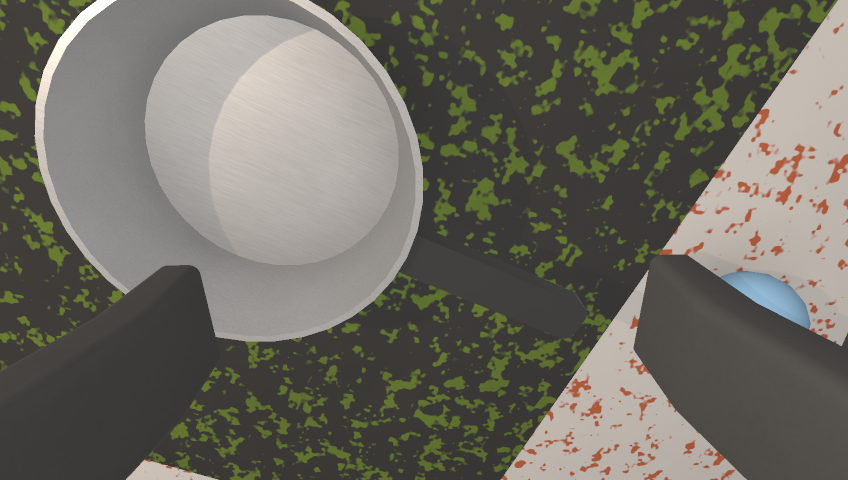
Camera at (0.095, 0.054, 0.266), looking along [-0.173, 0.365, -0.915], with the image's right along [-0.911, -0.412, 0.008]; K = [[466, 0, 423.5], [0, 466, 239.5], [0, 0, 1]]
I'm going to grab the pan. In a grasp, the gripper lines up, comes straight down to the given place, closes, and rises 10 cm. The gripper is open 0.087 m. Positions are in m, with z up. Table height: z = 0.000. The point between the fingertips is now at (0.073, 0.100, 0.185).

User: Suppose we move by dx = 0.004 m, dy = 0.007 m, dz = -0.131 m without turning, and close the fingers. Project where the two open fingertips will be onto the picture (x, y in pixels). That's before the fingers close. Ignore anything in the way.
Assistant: (315, 169) and (503, 165)

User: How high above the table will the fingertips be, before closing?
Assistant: 0.054 m

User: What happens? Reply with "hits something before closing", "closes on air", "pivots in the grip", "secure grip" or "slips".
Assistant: pivots in the grip
